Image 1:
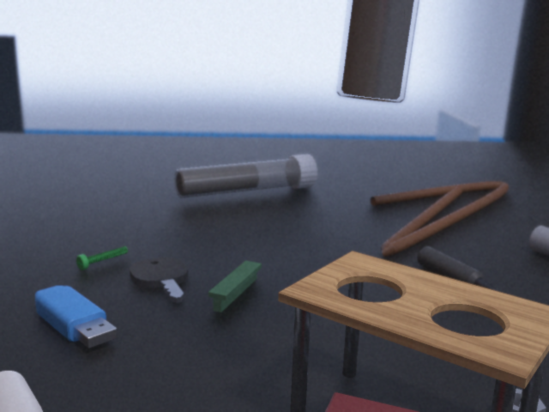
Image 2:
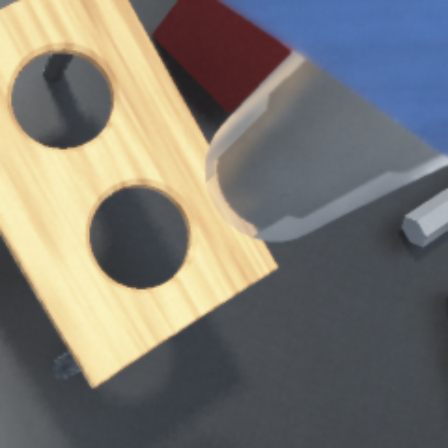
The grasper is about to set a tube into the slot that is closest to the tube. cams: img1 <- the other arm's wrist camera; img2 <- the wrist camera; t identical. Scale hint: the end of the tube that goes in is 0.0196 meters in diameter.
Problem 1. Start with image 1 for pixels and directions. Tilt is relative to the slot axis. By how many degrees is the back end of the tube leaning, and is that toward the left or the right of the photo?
3°, toward the right.

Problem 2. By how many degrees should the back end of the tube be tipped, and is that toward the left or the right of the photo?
3°, toward the left.

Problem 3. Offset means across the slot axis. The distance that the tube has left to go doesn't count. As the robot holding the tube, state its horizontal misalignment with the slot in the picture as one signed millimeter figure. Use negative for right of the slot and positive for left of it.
+4.4 mm

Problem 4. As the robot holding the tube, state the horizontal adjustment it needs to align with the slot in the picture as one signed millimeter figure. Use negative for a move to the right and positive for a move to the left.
-4.4 mm

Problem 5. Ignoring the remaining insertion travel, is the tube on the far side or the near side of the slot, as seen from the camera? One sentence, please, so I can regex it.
It is on the far side.

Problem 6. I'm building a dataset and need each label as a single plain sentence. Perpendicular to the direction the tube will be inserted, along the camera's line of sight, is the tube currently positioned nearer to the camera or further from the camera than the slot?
It is positioned further from the camera.

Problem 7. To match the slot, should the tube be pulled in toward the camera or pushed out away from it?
Pulled in

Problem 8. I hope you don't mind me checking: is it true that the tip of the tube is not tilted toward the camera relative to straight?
No

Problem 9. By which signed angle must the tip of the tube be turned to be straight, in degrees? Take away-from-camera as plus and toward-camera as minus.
+5°

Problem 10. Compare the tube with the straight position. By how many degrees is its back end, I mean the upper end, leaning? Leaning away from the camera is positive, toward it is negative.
+5°
